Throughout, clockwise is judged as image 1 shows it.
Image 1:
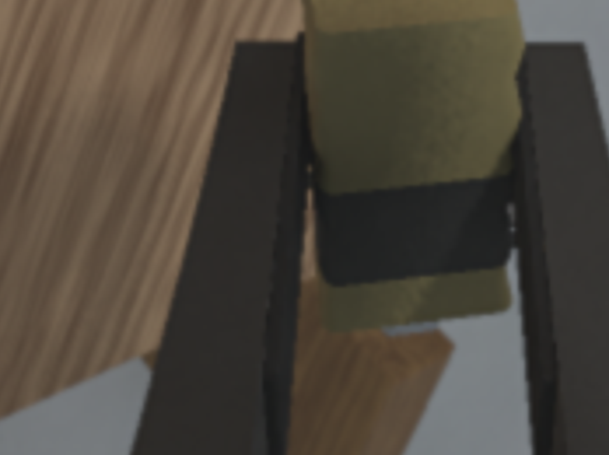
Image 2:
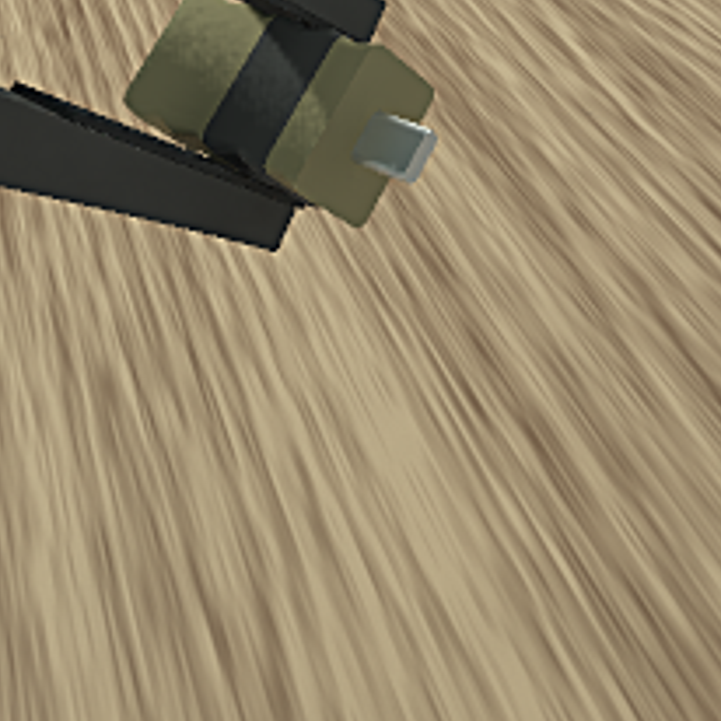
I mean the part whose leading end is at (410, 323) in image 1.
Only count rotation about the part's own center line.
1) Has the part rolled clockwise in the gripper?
no

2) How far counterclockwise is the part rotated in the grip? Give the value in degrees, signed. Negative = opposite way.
8
